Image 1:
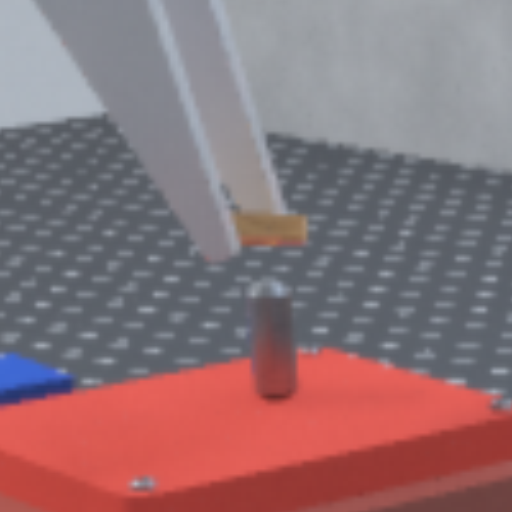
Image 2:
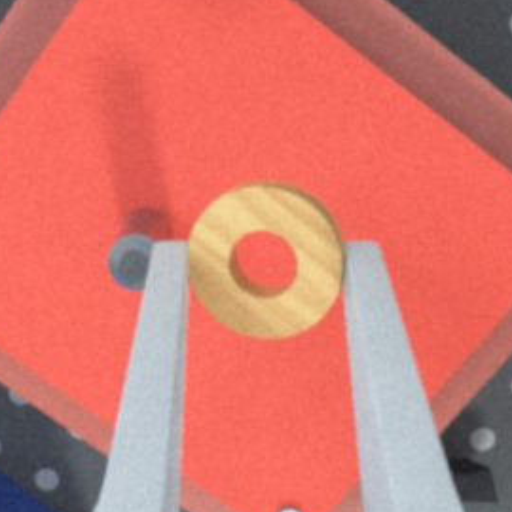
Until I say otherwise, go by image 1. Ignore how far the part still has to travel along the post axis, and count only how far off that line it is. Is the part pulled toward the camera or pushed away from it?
pulled

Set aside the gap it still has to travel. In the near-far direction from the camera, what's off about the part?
It's too near the camera.

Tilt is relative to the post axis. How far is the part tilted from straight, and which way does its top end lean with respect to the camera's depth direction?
14.0 degrees, top end away from the camera

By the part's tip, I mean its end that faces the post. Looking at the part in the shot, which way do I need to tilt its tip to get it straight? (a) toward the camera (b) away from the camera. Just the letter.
b

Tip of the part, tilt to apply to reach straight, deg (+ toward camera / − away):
-14.0°

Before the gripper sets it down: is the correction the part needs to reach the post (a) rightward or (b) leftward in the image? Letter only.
a

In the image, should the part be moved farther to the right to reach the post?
Yes

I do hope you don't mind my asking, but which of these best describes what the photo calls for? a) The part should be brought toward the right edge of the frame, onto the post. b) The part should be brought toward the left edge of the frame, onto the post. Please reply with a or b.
a
